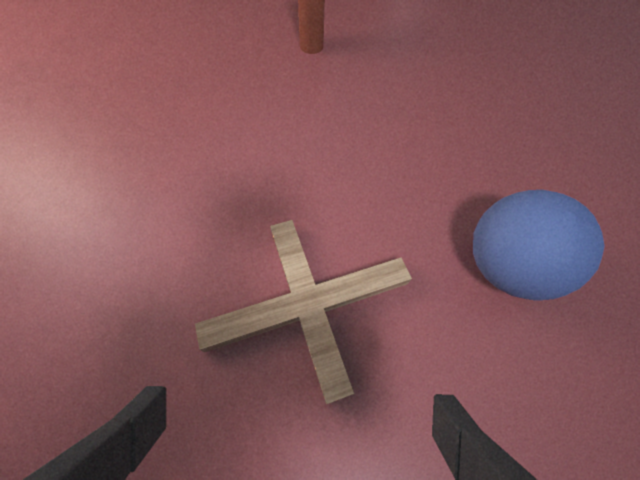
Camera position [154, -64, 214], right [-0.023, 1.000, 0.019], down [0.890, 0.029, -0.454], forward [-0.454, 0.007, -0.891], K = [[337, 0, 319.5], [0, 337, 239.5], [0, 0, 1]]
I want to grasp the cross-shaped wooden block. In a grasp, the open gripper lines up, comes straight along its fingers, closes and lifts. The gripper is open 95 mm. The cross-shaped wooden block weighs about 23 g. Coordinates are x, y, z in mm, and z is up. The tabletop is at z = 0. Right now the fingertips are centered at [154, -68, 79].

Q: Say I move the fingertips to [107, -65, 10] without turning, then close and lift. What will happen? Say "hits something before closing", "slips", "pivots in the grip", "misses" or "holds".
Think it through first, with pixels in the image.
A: Open fingertips: [234, 322] and [391, 326]
Their height above the table: 10 mm
Way in: a finger hits the cross-shaped wooden block at [221, 336].
Answer: hits something before closing

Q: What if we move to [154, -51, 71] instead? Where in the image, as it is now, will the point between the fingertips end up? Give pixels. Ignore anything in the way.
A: [345, 412]

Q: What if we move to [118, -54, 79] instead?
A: [339, 311]
